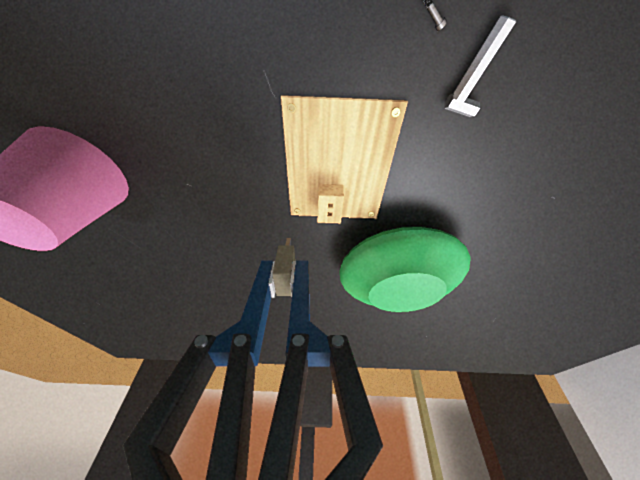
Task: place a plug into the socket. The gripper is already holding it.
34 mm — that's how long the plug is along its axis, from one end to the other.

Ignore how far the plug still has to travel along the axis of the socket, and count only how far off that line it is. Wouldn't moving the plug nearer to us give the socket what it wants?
Yes
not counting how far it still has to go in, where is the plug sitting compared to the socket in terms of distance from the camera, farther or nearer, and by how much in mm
farther, 2.8 mm
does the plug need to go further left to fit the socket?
no
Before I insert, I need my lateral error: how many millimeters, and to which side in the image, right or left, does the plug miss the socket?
25.4 mm, left
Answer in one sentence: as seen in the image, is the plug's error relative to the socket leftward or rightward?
Its error is leftward.
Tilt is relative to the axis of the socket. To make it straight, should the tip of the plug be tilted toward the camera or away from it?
The tip should be tilted 9° toward the camera.
